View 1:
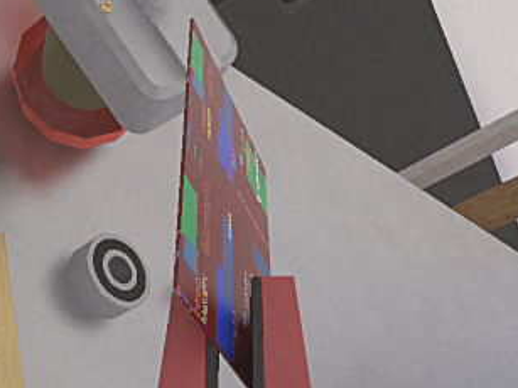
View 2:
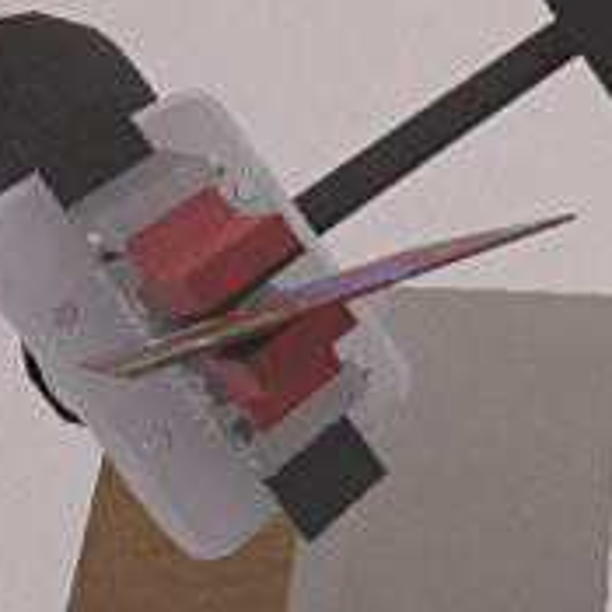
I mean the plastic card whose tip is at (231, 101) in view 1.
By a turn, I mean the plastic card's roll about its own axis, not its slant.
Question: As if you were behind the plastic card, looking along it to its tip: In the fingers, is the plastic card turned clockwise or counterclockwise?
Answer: Counterclockwise

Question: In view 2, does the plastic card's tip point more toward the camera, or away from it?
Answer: Toward

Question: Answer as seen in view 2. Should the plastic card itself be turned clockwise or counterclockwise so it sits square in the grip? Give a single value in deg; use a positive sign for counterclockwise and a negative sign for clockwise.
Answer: 21

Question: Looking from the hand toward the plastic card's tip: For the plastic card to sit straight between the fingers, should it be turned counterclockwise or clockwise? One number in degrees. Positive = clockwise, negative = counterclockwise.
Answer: 21

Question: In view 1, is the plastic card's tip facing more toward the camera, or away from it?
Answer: Away

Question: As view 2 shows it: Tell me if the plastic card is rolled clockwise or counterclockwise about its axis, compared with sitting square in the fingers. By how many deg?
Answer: Clockwise, 21°
